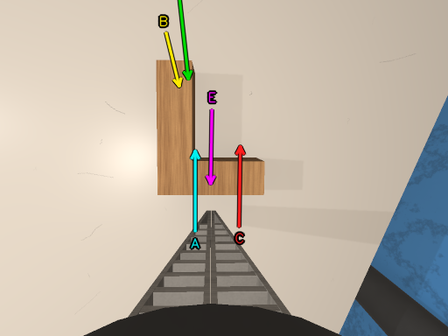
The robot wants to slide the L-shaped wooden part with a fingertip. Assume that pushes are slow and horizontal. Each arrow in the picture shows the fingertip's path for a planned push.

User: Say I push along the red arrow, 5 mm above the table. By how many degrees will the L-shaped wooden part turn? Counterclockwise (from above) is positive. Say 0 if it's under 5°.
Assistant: 33
